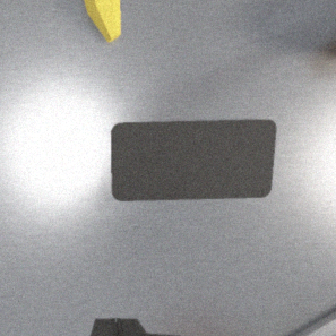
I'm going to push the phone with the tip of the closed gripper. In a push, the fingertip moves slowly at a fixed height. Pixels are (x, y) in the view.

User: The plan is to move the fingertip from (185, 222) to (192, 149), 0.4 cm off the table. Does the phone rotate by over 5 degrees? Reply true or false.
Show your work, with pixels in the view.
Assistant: In the view, it goes mostly up.
The center of mass is at (191, 160).
The push's line passes through the center of mass.
Pushing up, through the center of mass, slides it with almost no turn.
Answer: false
